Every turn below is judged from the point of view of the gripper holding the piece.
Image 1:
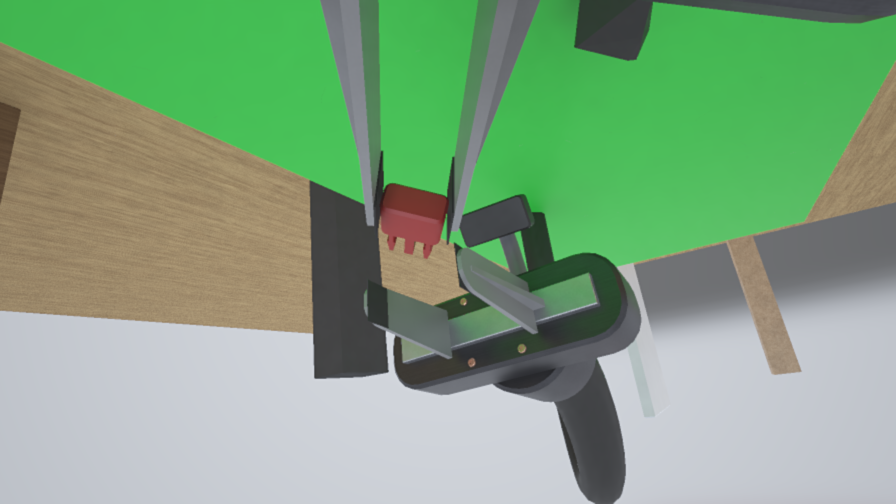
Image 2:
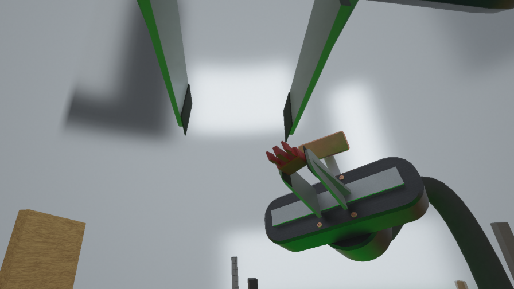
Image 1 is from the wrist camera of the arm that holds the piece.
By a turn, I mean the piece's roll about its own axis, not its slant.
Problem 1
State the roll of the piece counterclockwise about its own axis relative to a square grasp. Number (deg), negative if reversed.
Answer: -9.9

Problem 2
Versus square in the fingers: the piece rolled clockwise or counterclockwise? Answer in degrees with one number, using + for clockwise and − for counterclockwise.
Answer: 9.9
